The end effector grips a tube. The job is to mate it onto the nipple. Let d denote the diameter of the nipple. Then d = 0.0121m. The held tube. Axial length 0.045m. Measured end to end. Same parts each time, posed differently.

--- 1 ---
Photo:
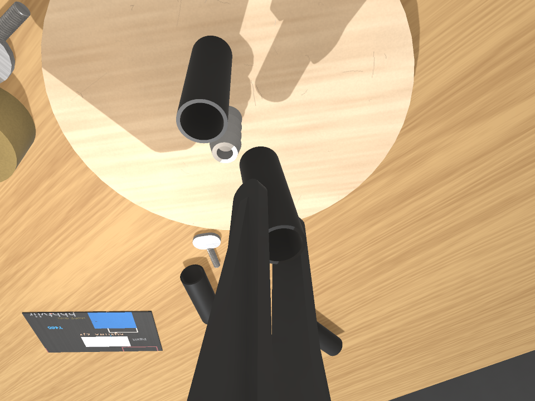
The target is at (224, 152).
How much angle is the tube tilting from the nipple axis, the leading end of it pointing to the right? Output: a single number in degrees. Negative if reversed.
-6.6
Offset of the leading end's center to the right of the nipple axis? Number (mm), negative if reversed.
12.7
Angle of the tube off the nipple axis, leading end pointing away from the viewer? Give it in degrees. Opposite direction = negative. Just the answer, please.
6.9

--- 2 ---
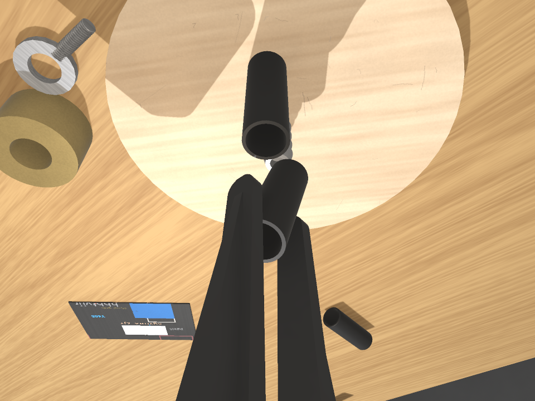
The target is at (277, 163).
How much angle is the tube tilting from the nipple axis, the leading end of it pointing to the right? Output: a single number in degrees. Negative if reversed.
11.7
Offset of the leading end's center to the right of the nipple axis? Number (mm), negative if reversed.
4.1
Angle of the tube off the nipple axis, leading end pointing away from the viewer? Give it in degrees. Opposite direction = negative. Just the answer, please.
17.4

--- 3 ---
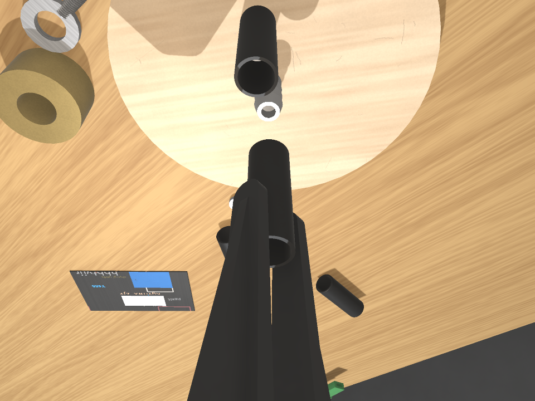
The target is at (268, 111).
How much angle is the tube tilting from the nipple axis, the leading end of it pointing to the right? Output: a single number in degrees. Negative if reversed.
0.0
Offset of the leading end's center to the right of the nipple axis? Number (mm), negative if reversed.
0.0
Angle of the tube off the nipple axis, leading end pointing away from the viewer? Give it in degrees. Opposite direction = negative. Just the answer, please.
0.0

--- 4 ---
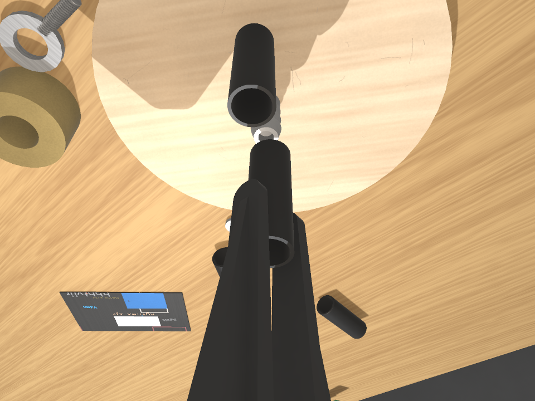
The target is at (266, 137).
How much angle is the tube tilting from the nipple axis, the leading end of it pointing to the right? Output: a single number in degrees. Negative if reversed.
1.0
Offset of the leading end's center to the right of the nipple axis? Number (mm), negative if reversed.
1.5
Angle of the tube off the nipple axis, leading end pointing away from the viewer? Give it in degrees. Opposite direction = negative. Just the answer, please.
-0.1

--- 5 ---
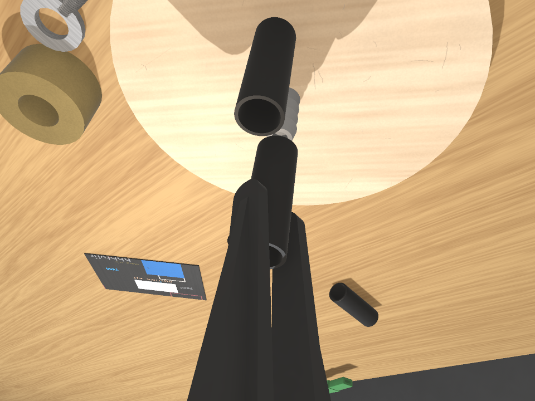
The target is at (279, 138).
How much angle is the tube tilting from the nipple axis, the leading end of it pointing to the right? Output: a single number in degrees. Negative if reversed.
0.3
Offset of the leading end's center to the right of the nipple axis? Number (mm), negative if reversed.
-0.1
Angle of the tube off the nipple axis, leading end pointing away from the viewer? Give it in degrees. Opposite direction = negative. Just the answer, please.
0.2

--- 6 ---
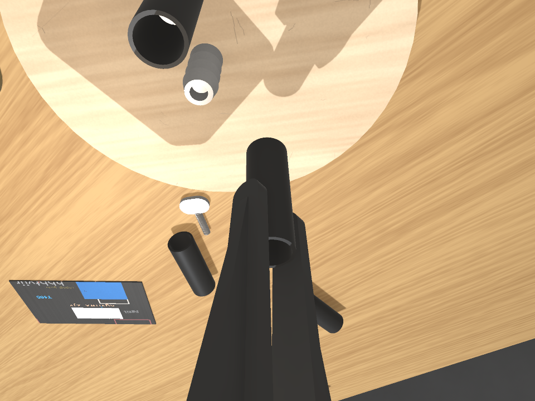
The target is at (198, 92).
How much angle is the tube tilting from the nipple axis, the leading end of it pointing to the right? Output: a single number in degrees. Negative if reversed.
-1.9
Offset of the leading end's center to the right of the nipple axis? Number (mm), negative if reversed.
25.1
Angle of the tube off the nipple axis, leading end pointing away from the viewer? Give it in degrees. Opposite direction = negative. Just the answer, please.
-1.1

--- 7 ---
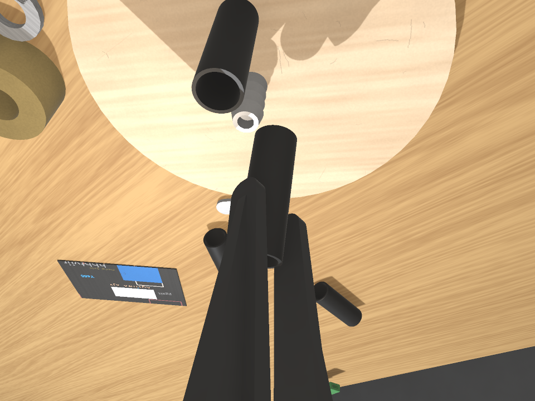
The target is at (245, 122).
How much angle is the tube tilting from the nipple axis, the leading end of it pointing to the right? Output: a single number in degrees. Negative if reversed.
1.3
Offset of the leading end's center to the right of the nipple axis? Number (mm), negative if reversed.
11.3
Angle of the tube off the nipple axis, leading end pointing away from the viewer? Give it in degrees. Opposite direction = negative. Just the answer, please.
-15.1
